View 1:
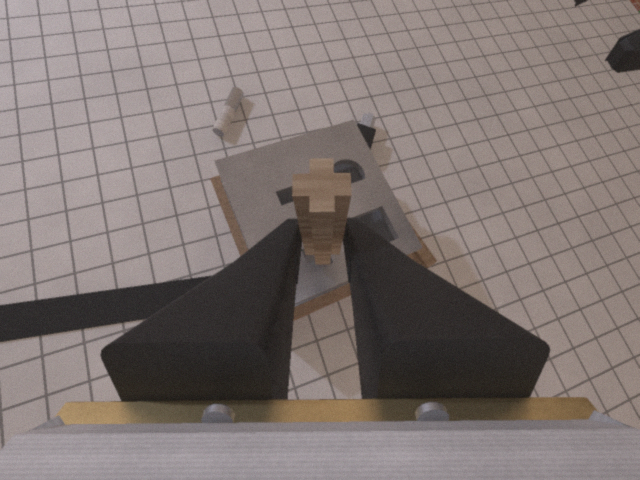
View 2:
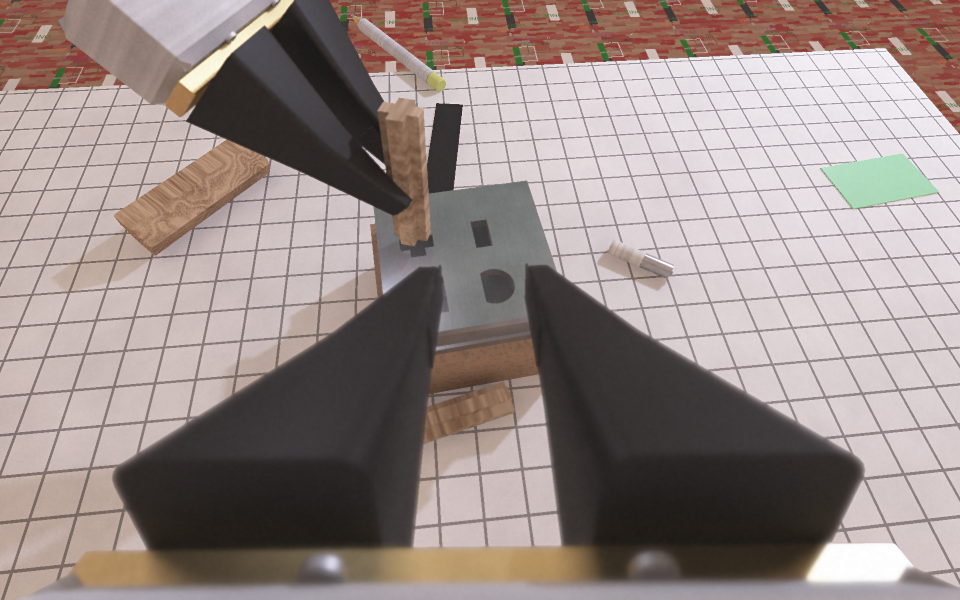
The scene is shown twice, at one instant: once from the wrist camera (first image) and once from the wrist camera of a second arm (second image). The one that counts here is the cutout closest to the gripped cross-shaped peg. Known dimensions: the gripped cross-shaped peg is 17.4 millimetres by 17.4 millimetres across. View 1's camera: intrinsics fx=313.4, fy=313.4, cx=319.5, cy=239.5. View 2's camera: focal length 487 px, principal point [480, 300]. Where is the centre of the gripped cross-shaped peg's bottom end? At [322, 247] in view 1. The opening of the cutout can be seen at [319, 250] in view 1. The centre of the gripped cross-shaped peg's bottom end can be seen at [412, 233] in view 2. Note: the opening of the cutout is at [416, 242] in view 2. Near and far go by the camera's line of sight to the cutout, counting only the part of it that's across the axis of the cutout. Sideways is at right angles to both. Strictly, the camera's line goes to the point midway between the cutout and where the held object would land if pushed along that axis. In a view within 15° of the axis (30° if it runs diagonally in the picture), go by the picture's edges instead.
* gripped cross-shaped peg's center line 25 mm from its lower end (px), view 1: [322, 232]
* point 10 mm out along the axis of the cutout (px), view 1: [322, 244]
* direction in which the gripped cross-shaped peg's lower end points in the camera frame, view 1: [0.01, 0.29, 0.96]
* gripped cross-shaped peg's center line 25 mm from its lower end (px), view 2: [409, 195]
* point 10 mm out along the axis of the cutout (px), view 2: [414, 231]
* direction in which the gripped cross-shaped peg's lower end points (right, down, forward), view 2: [-0.04, 0.63, 0.78]
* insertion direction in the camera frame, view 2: [-0.02, 0.51, 0.86]
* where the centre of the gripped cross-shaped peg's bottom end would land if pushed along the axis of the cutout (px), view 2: [414, 243]
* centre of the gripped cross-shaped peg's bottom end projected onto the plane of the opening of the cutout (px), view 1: [320, 252]
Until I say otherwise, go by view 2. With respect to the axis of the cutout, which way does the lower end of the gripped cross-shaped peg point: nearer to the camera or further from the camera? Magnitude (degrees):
8° nearer
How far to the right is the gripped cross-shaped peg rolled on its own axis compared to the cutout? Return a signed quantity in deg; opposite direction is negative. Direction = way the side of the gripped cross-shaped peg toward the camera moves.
-24
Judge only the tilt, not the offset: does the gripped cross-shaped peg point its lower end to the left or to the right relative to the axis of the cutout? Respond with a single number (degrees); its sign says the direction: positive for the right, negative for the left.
-3
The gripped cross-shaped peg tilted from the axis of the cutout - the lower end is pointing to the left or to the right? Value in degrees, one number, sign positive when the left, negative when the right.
3
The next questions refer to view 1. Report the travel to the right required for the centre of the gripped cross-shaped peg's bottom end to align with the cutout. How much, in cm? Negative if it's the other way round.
-0.09
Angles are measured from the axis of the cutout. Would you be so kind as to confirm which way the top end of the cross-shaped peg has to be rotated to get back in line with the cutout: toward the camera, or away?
Away
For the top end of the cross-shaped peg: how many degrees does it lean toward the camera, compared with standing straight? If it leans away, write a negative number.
+4°
